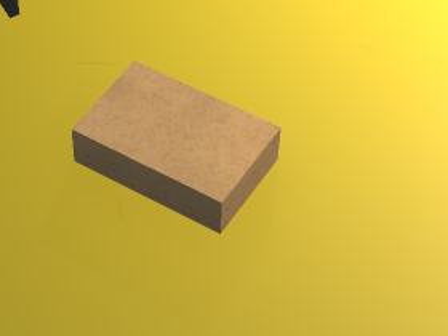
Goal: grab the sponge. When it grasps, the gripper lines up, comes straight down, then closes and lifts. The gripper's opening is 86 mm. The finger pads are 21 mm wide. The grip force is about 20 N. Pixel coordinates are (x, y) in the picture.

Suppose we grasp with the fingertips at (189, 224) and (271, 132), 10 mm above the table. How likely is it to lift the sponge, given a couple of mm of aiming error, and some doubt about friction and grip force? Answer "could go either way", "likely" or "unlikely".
likely
